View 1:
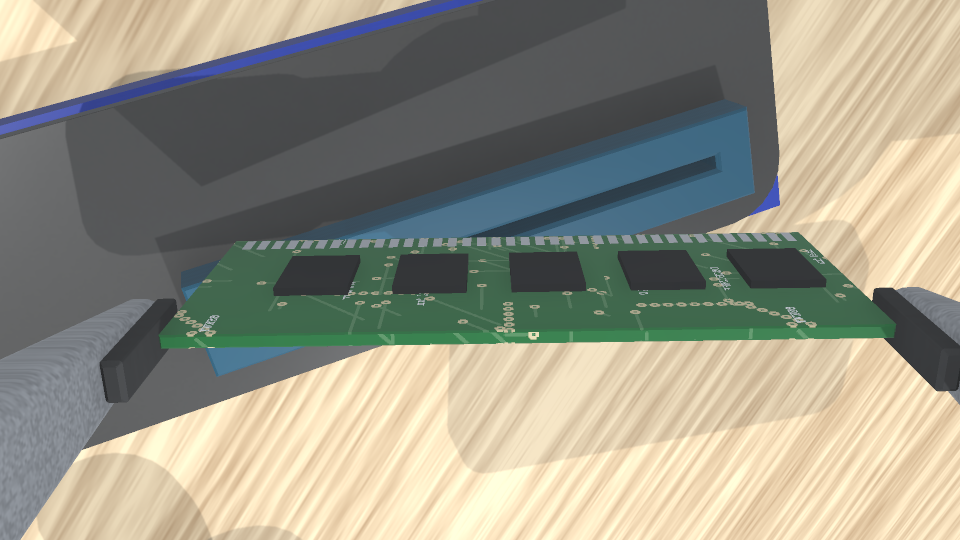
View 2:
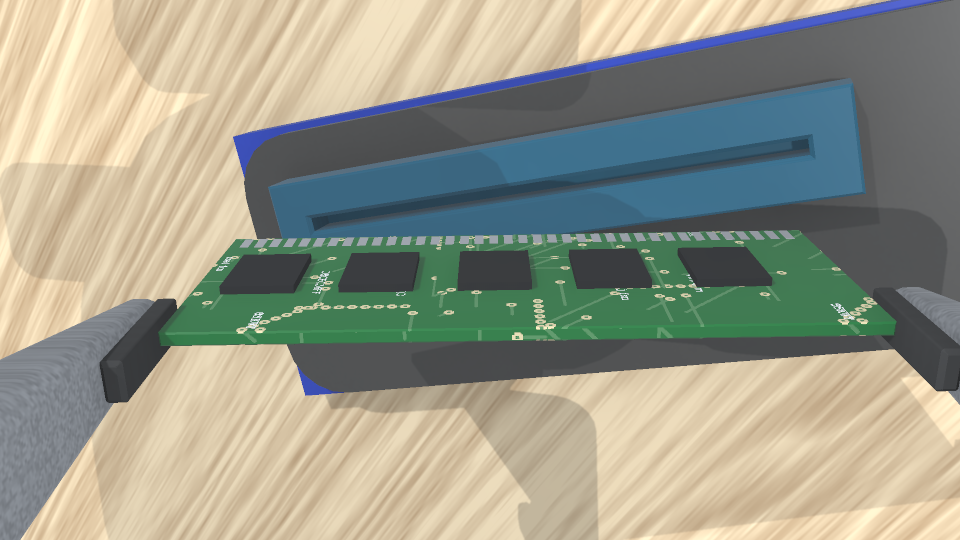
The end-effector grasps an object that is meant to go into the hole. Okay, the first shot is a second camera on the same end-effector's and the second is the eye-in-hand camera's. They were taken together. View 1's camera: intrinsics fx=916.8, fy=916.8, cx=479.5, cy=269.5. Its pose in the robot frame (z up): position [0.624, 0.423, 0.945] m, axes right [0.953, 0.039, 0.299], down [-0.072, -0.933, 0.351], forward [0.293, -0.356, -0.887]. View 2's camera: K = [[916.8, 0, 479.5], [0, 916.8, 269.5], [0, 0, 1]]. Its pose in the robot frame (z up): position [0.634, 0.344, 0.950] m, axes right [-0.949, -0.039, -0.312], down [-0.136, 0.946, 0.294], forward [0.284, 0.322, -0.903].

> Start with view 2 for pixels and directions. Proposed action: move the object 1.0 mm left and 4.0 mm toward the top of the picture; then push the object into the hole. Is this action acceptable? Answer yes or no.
No. Tilt the object's back end 18° left, pivoting on its leading end. Twist it 12° counterclockwise, as seen from its back end. Then make that move, and slide it straight in.
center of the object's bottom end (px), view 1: [516, 241]
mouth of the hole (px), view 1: [492, 237]
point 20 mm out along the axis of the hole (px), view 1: [538, 284]
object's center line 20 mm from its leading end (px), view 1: [521, 293]
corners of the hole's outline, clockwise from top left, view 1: [247, 311], [711, 158], [712, 171], [252, 324]
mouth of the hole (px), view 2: [534, 190]
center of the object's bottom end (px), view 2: [516, 239]
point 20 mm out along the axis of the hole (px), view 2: [495, 223]
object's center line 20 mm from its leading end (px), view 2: [521, 291]
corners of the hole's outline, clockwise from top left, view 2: [315, 218], [799, 140], [801, 157], [318, 231]
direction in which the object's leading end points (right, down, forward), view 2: [0.01, -0.34, 0.94]
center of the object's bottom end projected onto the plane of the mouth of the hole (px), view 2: [540, 216]
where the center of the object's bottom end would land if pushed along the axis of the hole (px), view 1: [487, 213]
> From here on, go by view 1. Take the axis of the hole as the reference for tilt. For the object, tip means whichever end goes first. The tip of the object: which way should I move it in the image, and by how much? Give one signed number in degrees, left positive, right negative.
18°
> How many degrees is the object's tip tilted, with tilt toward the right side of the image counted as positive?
18°
